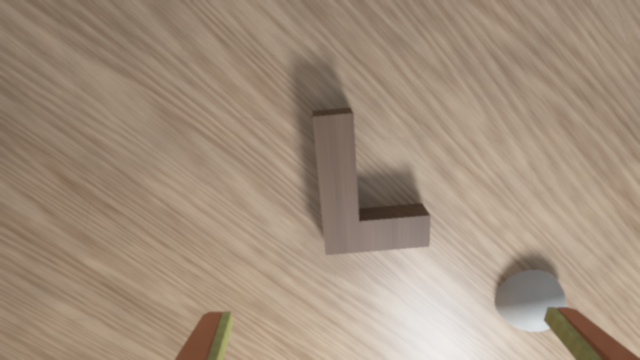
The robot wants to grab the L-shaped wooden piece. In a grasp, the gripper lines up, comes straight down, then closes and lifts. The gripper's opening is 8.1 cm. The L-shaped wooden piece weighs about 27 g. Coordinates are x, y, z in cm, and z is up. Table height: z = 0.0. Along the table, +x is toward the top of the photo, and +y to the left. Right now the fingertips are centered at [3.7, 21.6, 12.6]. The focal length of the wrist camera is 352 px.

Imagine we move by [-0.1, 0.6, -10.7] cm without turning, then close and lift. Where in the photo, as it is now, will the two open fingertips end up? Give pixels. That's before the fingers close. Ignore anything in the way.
[264, 172] and [413, 171]

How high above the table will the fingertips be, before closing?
1.8 cm

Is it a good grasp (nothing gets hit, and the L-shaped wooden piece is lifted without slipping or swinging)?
No.

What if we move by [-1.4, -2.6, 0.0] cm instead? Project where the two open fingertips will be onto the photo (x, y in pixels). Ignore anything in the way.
[334, 355] and [627, 351]

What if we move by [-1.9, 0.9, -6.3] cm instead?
[245, 246] and [428, 244]

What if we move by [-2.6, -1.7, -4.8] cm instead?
[304, 279] and [499, 277]

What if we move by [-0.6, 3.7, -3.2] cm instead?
[146, 263] and [381, 261]
